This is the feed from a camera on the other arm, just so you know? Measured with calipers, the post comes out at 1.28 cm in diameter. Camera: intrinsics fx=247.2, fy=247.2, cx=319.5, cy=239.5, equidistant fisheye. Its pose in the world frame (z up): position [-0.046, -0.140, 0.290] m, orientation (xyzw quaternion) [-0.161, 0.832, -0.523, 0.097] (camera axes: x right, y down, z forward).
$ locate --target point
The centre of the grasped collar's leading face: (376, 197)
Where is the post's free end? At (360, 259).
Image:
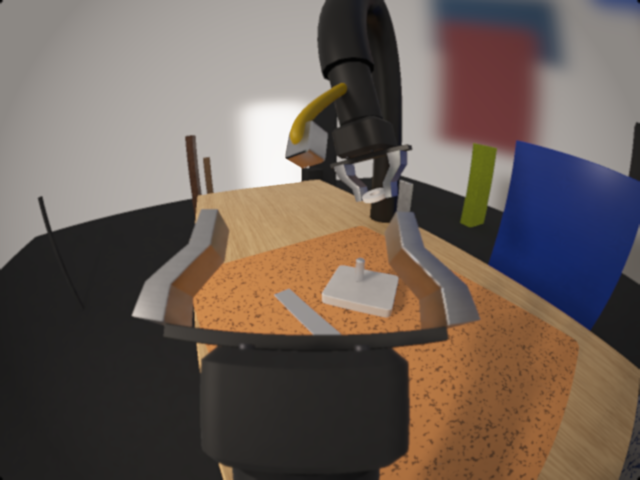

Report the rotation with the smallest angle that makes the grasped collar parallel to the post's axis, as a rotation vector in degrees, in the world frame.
[7, -22, 0]

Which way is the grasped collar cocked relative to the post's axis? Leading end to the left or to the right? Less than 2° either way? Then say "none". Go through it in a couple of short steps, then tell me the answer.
Leading end at (376, 197)
10 mm back along its center line: (373, 189)
If it were straight, that would be at (376, 189)
The difference has a component of 3.2 px to the left
At about 0.82 px/mm, that's 3.2 / 0.82 = 3.9 mm
Its top leans asin(3.9 / 10) = 23° that way, so its leading end points to the right
=> Right

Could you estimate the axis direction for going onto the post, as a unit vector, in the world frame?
[0.00, 0.00, -1.00]
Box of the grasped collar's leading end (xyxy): [363, 191, 388, 203]
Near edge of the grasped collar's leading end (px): (376, 201)
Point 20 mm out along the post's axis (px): (361, 246)
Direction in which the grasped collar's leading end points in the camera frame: [0.39, 0.84, 0.38]
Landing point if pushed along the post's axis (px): (369, 261)
